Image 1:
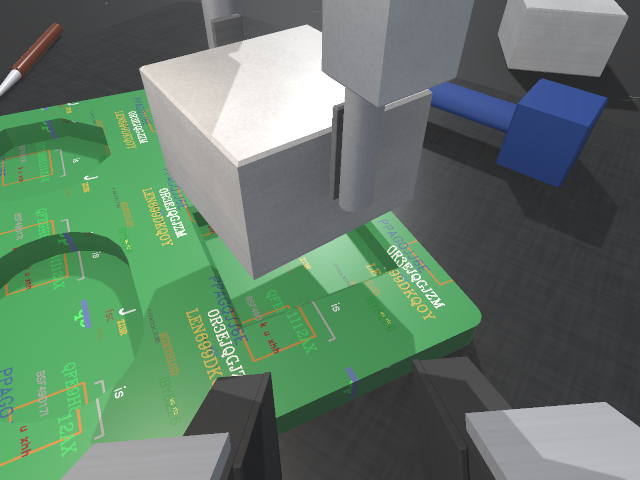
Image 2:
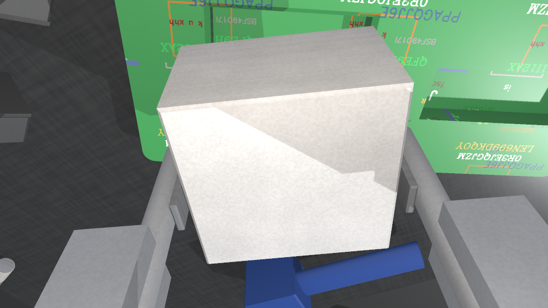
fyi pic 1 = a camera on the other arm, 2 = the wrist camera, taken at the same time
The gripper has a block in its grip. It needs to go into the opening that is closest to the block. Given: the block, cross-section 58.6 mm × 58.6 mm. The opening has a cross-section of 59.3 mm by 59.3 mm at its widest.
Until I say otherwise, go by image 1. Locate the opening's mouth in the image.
[290, 235]
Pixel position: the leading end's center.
[286, 188]
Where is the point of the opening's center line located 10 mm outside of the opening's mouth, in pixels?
[290, 215]
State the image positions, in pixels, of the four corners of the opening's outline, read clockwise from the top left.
[191, 209], [325, 172], [400, 263], [242, 323]
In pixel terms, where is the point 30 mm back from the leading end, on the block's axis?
[282, 106]
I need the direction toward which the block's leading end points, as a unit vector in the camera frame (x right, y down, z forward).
[-0.01, 0.71, 0.71]
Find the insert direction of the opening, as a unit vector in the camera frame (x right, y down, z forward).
[-0.03, 0.70, 0.71]
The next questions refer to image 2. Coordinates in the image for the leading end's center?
[283, 116]
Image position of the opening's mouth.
[285, 87]
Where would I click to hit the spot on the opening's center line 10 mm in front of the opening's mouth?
[286, 100]
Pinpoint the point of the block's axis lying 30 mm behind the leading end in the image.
[289, 171]
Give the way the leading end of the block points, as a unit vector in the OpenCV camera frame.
[-0.04, -0.61, 0.79]
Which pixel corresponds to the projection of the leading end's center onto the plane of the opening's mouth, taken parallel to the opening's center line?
[280, 83]
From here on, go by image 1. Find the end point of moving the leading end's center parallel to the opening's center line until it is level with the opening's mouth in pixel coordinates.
[288, 239]
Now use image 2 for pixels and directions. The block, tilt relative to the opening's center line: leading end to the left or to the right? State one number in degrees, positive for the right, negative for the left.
-1
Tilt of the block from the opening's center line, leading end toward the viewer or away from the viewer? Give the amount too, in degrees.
away, 1°
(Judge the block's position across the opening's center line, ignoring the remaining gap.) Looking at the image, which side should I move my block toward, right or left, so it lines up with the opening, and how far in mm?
Right, 2 mm
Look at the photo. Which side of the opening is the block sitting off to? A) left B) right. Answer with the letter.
A
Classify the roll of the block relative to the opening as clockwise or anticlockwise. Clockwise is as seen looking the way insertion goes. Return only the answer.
anticlockwise
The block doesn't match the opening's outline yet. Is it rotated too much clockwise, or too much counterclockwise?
It's rotated too much counterclockwise.
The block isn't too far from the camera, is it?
No, it isn't.
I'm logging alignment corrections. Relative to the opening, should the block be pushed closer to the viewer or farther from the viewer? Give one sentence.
It should be pushed farther from the viewer.
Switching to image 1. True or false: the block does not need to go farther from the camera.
False
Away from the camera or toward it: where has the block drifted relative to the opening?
Toward it
